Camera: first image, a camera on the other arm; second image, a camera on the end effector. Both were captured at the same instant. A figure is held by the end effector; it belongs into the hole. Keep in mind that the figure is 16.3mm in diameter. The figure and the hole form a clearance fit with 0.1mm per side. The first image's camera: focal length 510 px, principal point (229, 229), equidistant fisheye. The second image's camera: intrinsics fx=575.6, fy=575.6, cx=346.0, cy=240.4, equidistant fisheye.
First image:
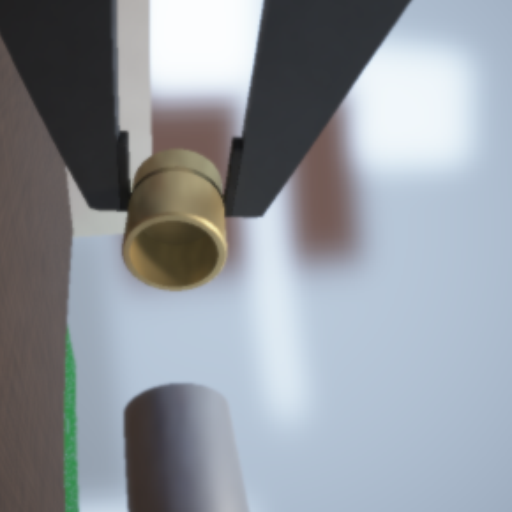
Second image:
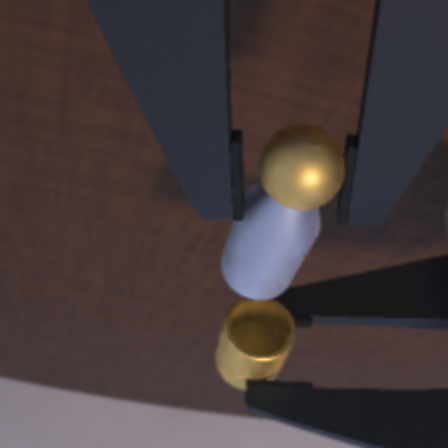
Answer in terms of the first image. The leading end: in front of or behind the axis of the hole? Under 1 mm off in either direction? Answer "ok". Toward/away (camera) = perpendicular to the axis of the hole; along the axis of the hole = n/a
behind
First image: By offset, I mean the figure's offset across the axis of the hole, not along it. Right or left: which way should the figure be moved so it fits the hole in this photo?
left
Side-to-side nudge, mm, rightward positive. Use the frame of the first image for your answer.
-1 mm
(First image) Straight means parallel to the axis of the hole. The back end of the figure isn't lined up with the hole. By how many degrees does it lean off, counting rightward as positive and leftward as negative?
+6°
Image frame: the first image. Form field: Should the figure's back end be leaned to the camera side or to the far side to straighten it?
The back end should be leaned 2° to the far side.
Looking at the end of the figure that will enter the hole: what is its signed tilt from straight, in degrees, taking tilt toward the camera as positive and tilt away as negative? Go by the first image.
-2°
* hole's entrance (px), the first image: (174, 255)
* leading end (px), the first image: (176, 411)
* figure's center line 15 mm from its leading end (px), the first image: (186, 499)
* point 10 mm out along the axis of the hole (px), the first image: (172, 294)
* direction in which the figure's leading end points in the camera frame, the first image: [-0.16, -0.60, 0.79]
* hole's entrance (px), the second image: (260, 326)
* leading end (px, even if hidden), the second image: (256, 267)
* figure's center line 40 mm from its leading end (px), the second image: (305, 158)
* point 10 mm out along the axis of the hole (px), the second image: (266, 308)
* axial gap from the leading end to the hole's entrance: 30 mm
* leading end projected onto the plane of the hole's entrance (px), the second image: (238, 327)
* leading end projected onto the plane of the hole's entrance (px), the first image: (178, 278)
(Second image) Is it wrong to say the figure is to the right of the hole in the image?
Yes
